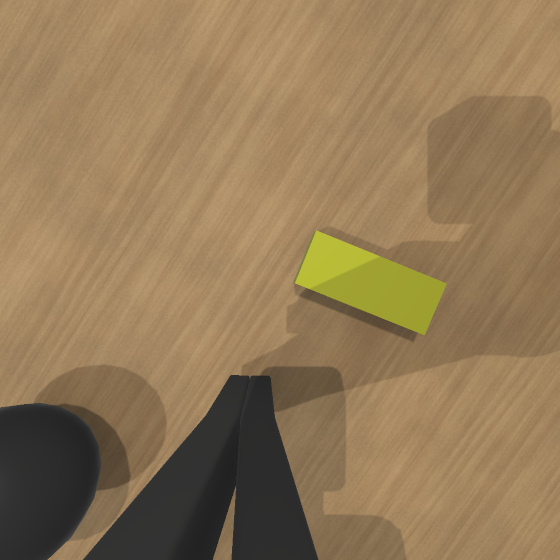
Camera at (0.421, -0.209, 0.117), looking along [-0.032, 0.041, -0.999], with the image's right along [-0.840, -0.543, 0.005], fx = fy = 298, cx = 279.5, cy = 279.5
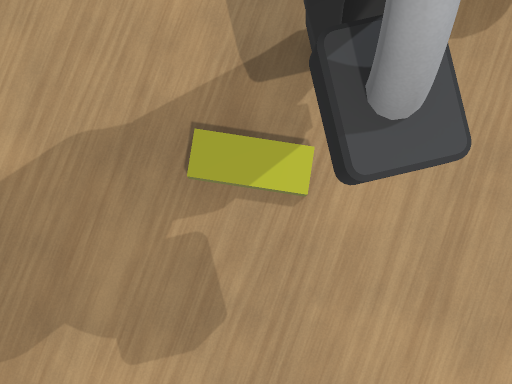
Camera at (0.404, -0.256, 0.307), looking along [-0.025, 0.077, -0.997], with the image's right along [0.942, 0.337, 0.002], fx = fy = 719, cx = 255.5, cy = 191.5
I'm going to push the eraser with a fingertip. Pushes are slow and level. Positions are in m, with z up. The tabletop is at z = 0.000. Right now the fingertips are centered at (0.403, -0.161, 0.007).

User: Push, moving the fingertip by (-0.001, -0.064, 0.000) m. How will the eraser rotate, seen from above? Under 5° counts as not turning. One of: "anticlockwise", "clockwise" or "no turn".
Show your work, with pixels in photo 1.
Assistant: The push goes from (249, 400) to (346, 258).
In photo 1, it goes mostly up.
The center of mass is at (366, 282).
The push's line passes left of the center of mass.
Pushing up, left of the center of mass, turns it clockwise.
Answer: clockwise
